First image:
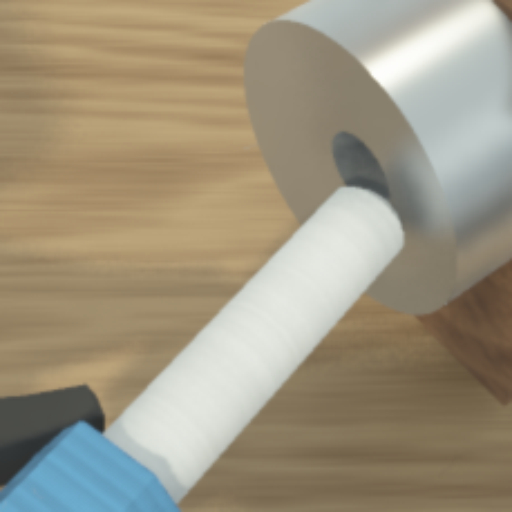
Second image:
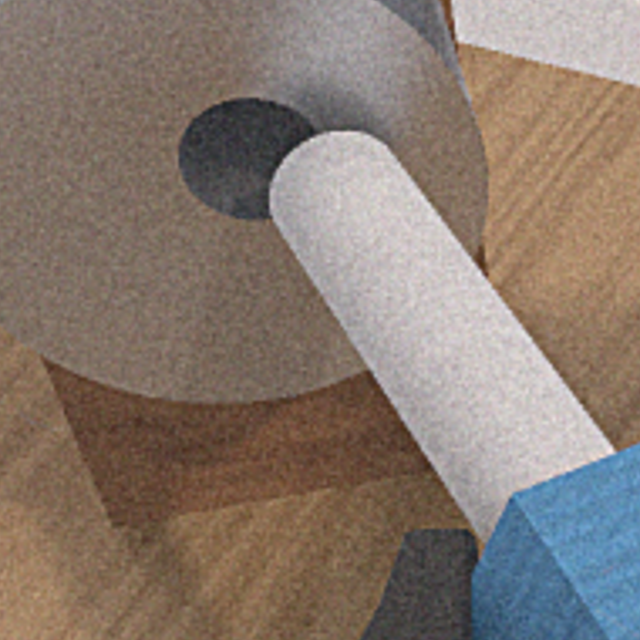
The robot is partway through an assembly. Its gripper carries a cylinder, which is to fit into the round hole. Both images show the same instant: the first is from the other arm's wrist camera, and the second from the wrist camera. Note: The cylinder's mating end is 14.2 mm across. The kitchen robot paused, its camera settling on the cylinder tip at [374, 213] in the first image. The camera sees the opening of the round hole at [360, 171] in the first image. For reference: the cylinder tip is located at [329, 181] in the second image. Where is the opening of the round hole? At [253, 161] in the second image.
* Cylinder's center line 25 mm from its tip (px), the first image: [280, 315]
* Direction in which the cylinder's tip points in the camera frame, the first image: [0.59, -0.63, 0.51]
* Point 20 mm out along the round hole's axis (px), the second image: [273, 281]
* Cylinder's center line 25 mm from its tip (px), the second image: [426, 320]
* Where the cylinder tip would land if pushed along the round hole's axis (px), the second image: [325, 167]
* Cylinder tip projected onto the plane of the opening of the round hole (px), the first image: [387, 205]

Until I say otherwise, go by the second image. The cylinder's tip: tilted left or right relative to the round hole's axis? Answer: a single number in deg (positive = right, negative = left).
-15

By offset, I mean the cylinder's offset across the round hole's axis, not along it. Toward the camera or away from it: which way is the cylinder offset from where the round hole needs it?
Away

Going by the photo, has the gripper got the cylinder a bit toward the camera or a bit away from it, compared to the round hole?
A bit away from the camera, 1.6 mm.

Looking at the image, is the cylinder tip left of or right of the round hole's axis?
Right

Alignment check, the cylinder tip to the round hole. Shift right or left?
Left

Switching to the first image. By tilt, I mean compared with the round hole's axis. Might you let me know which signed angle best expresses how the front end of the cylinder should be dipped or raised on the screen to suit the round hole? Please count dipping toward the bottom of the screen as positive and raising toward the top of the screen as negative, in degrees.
+13°

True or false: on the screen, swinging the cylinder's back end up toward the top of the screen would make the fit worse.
False
